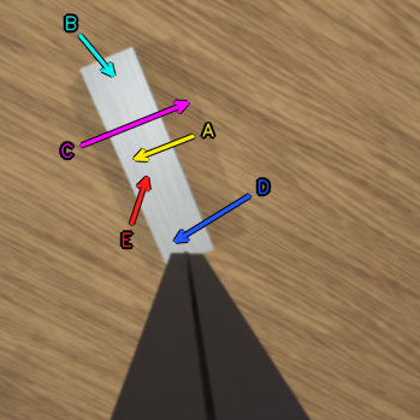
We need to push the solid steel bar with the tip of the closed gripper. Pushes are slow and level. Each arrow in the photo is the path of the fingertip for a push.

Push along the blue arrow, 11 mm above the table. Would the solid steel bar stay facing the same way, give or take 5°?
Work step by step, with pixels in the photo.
The push goes from (249, 196) to (176, 240).
In the photo, it goes mostly left.
The center of mass is at (151, 160).
The push's line passes below the center of mass.
Pushing left, below the center of mass, turns it clockwise.
Answer: No.
